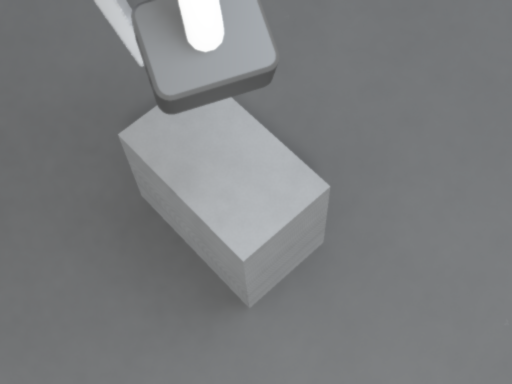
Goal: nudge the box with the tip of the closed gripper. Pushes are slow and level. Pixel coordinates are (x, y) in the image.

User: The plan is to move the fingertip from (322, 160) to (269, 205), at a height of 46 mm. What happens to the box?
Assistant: It slides, and turns clockwise by about 30° (seen from above).
